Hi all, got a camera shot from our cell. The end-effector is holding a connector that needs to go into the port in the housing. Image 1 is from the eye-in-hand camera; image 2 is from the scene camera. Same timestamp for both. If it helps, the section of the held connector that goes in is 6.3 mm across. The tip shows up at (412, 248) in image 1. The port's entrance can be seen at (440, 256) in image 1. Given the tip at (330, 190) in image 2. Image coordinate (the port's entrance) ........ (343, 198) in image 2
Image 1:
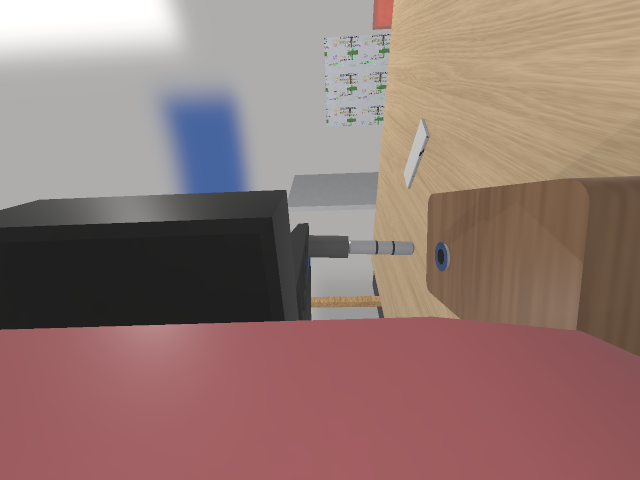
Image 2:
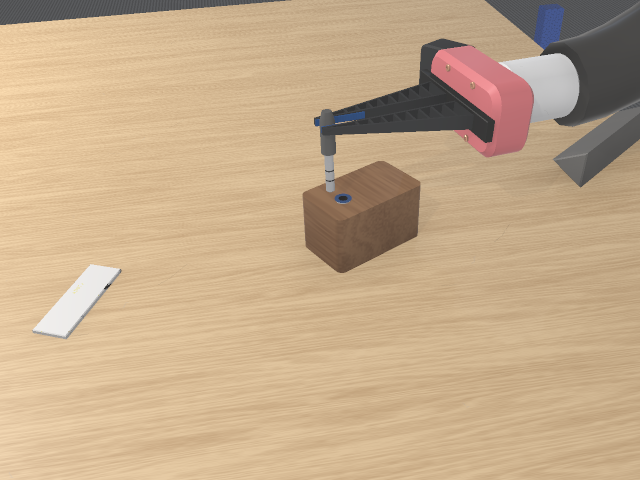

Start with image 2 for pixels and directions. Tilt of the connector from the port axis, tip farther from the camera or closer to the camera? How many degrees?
Closer, 3°
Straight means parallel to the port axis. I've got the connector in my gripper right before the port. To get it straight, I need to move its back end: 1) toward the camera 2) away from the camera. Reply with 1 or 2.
1
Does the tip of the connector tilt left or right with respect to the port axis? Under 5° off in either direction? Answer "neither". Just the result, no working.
neither
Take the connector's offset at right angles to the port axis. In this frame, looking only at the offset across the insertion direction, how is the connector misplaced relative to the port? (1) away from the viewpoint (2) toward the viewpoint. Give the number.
2
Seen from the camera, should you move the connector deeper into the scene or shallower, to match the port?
Deeper
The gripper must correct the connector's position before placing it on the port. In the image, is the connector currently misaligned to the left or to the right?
To the left
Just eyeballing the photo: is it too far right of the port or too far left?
It's too far left.
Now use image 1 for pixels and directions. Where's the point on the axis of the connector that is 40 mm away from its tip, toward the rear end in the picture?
(326, 246)
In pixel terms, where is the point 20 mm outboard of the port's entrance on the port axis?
(393, 257)
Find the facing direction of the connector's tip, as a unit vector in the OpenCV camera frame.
[1.00, 0.02, -0.02]
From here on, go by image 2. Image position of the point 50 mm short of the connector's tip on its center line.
(327, 125)
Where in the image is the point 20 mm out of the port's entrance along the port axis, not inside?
(342, 174)
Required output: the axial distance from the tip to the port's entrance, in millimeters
8.9 mm
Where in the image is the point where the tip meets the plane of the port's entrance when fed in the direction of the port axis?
(330, 201)
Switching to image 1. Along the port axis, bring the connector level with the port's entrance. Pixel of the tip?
(432, 247)
